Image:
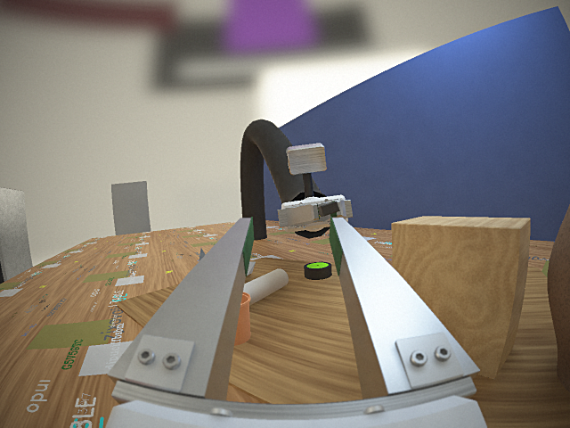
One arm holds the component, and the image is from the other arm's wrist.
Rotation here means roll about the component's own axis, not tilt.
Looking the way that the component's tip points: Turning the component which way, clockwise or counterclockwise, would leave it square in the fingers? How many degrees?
counterclockwise, 10 degrees
